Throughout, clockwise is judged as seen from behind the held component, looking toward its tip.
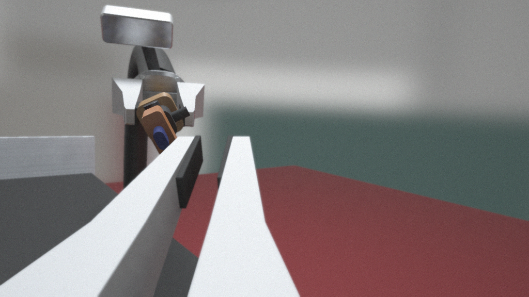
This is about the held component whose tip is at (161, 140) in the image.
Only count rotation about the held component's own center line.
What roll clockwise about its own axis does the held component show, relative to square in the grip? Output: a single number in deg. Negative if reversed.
28
